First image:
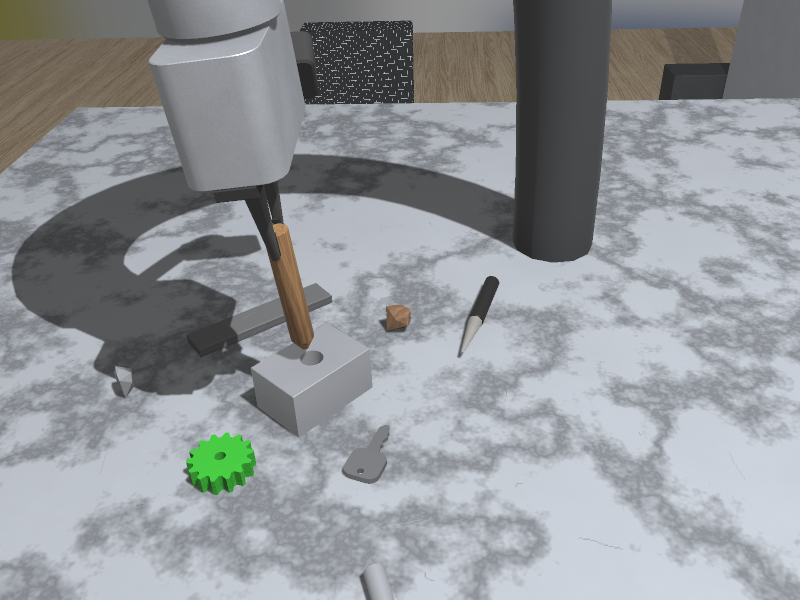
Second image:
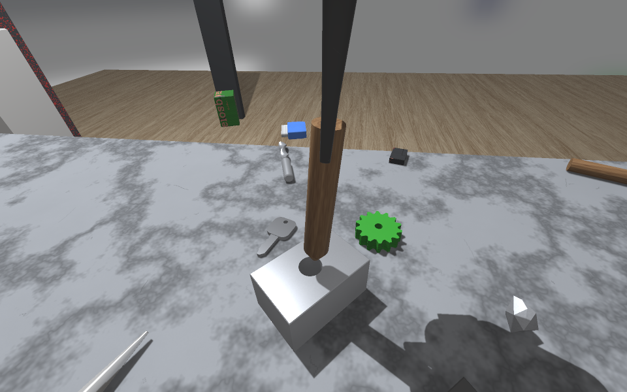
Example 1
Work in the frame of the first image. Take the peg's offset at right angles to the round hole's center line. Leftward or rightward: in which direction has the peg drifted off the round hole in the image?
Leftward

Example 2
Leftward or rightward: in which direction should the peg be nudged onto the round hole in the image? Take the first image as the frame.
Rightward

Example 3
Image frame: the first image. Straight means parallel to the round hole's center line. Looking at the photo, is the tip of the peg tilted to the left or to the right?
To the right.
